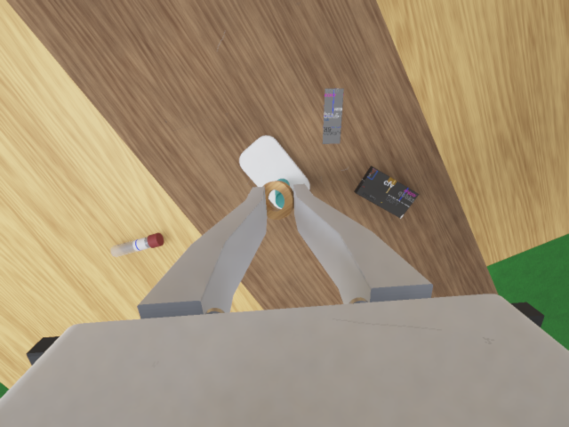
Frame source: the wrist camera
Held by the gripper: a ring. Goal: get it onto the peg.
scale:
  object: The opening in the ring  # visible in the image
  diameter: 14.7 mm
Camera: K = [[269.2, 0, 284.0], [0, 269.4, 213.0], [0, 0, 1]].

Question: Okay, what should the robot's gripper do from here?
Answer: Swing the ring's tail end 26° to the right and 12° away from the viewer, pivoting on its leading end. Shift the ring 4.3 mm to the right and 6.8 mm away from the viewer. Then push it straight on.

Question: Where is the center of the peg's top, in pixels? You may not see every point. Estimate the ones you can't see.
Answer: [283, 200]

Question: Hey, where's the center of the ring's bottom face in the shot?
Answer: [278, 199]

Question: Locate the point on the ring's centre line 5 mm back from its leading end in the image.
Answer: [274, 200]

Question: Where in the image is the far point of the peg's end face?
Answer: [284, 207]

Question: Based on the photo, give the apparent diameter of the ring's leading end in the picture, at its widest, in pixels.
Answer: 38 px

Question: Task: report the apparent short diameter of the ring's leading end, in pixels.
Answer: 34 px

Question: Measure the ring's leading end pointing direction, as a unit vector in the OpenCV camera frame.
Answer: [0.41, -0.18, 0.89]

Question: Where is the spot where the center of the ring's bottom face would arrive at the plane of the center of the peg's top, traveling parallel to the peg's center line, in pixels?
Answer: [277, 192]

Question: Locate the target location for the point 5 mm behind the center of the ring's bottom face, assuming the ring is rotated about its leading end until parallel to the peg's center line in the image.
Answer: [278, 201]
